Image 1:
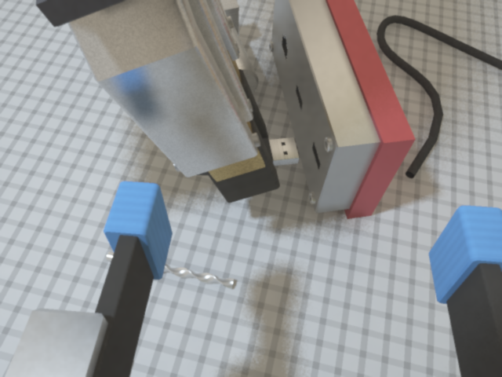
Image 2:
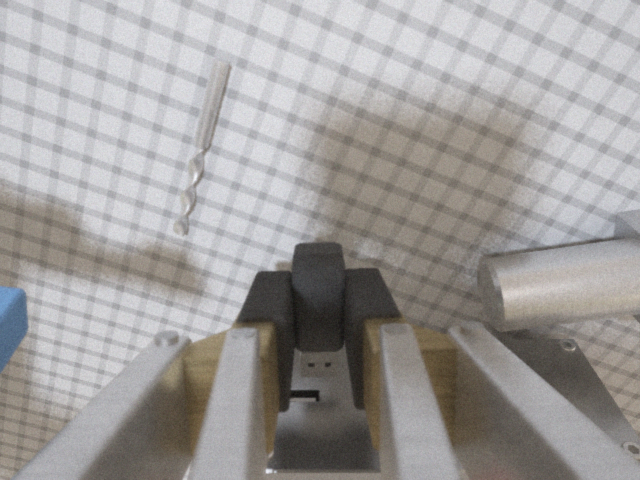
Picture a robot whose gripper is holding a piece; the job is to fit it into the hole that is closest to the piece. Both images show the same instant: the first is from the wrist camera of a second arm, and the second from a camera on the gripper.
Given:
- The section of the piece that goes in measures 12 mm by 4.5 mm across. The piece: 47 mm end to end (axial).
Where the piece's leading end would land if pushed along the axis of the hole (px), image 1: (312, 148)

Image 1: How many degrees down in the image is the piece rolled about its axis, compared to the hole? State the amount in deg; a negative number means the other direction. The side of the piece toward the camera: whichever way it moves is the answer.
-2
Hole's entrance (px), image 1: (316, 155)
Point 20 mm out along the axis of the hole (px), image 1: (272, 161)
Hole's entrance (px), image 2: (300, 395)
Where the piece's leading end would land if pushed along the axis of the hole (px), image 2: (320, 388)

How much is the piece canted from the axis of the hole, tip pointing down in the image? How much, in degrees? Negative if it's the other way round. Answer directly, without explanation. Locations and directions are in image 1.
1

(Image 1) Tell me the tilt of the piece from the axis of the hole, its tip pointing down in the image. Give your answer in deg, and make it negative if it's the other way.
1
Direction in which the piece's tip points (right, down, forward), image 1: [0.99, -0.11, 0.10]
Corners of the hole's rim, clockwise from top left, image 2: (282, 390), (319, 390), (319, 401), (281, 401)
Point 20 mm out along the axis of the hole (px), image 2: (297, 349)
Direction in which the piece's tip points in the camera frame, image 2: [0.01, 0.86, 0.50]
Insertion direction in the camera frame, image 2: [0.02, 0.86, 0.50]
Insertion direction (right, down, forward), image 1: [0.99, -0.13, 0.11]
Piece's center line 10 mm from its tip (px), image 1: (274, 152)

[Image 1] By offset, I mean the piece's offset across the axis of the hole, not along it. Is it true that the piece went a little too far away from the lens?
Yes

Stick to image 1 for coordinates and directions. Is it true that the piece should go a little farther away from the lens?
No
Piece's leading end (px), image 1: (296, 150)
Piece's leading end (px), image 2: (319, 372)

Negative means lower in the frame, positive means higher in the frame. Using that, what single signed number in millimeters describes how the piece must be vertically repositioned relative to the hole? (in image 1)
-3.6 mm

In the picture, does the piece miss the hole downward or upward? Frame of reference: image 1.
It misses upward in the picture.
